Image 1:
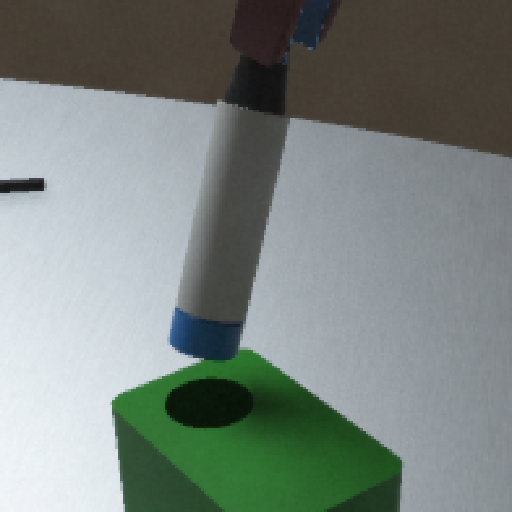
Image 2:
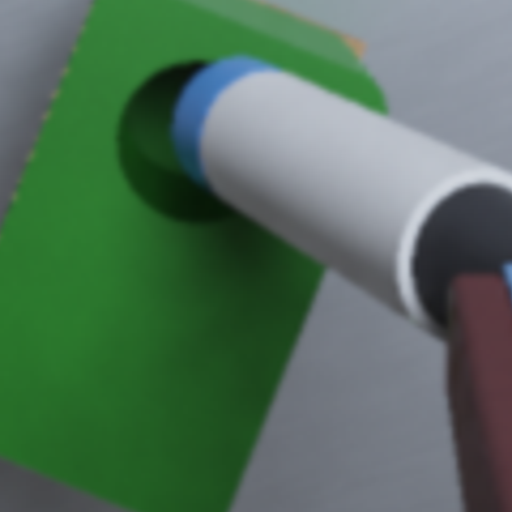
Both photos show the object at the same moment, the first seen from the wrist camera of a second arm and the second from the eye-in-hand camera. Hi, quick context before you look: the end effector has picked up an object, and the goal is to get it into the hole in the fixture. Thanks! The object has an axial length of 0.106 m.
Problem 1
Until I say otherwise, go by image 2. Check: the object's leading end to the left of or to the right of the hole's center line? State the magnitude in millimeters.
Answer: 4.7 mm right
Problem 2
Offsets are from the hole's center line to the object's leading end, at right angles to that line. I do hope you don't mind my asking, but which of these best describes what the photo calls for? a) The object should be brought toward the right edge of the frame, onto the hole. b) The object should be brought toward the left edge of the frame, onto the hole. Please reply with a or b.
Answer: b
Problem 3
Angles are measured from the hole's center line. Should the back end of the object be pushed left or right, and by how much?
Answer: Left, 22°
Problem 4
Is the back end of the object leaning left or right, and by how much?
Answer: Right, 22°
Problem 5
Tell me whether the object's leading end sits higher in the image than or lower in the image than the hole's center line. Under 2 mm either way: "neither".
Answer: higher
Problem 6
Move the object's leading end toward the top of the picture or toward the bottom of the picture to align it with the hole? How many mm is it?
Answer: 4.7 mm down
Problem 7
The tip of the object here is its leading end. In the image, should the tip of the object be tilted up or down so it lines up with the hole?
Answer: down
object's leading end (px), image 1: (202, 350)
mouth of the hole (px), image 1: (209, 402)
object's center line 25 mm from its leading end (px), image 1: (222, 257)
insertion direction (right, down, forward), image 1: [0.07, 0.79, 0.61]
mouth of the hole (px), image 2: (197, 142)
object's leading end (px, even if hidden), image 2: (233, 123)
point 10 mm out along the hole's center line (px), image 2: (198, 155)
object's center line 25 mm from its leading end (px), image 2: (313, 168)
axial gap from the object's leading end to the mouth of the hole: 11.8 mm
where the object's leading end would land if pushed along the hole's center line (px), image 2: (230, 108)
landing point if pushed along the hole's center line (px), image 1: (204, 388)
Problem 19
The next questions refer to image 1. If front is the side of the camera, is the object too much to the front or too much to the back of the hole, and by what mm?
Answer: Too much to the back, 6.6 mm.
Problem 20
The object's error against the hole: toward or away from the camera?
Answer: Away
